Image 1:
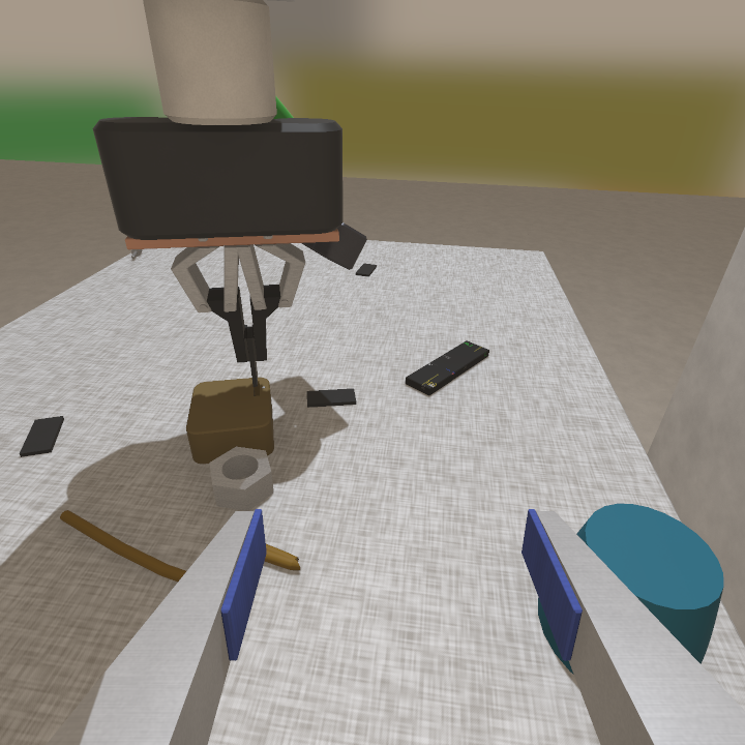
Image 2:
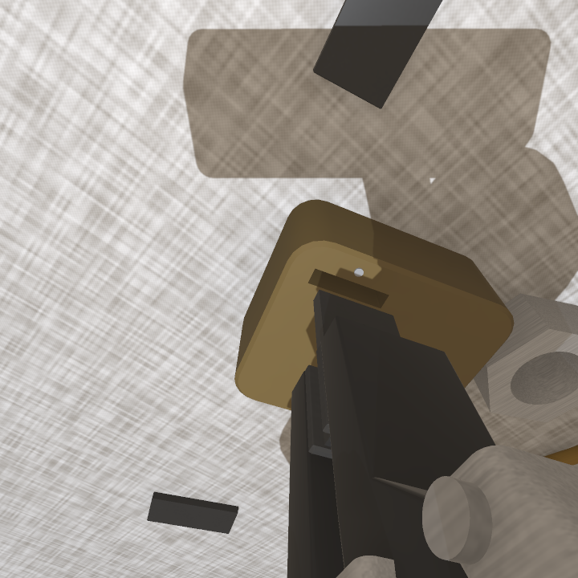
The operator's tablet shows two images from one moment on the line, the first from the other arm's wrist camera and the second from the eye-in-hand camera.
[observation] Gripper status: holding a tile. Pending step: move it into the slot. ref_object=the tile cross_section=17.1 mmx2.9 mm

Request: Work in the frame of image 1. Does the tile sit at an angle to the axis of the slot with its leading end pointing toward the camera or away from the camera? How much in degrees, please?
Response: toward, 0.2°
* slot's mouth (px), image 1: x=256, y=388
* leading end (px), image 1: x=255, y=379
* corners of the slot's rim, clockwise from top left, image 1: x=253, y=381, x=259, y=380, x=259, y=395, x=253, y=396
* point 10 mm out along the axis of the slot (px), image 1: x=254, y=375
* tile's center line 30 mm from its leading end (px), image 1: x=250, y=340
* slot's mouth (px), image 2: x=348, y=289
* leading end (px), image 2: x=353, y=307
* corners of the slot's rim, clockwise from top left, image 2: x=315, y=268, x=389, y=295, x=380, y=308, x=307, y=283
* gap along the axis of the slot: 7.0 mm
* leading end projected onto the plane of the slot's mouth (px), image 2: x=349, y=289
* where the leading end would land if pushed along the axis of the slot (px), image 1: x=256, y=388
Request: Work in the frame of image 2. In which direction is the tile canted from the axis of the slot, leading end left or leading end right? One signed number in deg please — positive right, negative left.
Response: +0.1
